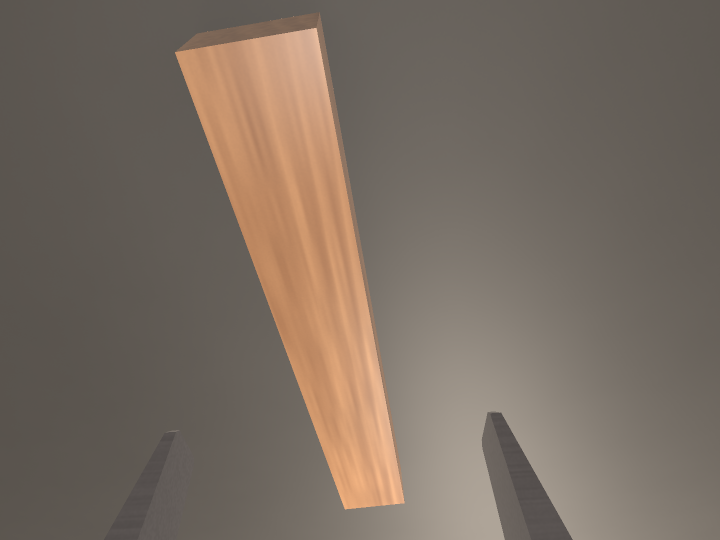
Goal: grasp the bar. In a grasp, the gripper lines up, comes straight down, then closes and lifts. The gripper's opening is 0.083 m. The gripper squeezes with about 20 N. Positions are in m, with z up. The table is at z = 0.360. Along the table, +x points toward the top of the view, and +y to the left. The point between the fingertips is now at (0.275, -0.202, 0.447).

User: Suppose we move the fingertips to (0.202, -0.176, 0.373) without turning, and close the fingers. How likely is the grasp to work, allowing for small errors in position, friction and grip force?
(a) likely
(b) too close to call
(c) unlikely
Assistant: c

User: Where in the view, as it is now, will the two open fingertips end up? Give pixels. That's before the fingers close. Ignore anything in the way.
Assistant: (206, 389) and (370, 379)

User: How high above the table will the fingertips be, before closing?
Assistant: 0.013 m

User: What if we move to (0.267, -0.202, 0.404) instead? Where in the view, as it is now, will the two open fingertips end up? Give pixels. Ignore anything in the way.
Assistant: (223, 345) and (451, 332)

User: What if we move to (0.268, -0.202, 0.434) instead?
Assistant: (203, 415) and (470, 399)

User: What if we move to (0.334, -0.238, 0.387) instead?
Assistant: (311, 152) and (583, 135)

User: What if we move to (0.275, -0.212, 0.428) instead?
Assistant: (234, 386) and (500, 370)

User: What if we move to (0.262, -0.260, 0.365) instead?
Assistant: (375, 283) and (563, 272)

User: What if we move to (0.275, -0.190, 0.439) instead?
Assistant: (154, 418) and (437, 401)
